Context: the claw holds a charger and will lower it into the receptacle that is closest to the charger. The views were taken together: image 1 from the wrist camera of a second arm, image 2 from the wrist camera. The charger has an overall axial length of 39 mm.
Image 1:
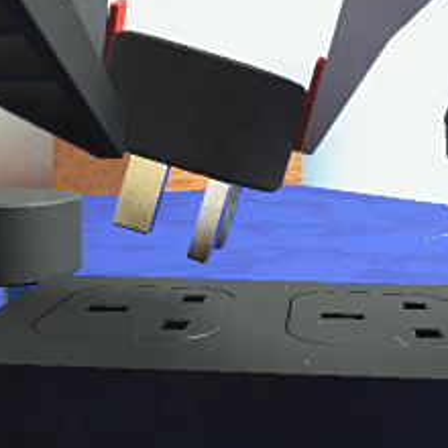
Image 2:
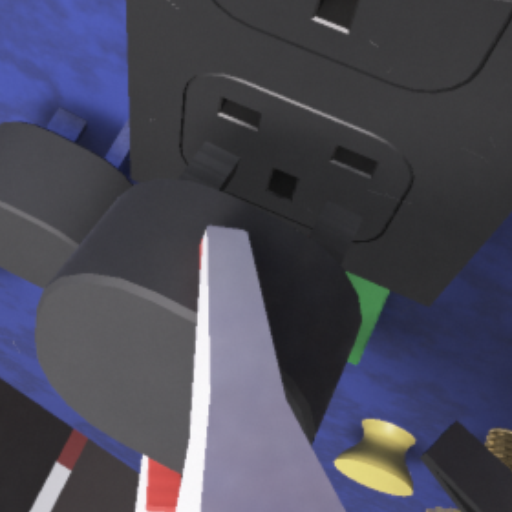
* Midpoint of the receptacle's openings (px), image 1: [140, 309]
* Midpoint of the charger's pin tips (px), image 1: [165, 239]
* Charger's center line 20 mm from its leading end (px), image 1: [191, 149]
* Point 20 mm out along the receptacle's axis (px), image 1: [140, 218]
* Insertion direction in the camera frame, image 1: [-0.02, 0.99, 0.12]
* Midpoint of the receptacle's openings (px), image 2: [287, 165]
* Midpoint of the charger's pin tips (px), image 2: [266, 222]
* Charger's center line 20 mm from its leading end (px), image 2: [218, 303]
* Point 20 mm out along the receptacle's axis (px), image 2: [246, 252]
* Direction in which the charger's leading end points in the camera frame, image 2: [0.40, -0.64, 0.65]
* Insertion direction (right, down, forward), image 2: [0.40, -0.81, 0.43]
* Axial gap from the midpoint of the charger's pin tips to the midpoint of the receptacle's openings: 15.8 mm
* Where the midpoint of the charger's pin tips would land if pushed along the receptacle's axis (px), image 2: [299, 152]
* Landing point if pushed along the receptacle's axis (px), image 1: [165, 311]
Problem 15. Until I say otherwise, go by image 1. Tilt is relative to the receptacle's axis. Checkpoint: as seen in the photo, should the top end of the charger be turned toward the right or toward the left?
left
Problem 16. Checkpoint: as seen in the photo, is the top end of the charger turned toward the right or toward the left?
right
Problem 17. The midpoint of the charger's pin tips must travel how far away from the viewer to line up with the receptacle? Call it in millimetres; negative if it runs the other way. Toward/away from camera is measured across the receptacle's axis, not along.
2.6
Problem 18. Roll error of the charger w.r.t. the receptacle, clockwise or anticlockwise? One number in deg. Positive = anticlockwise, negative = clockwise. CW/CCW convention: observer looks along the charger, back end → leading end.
-1
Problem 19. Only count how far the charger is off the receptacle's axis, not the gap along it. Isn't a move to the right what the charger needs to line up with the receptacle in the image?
No
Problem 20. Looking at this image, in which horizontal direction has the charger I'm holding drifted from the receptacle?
To the right.
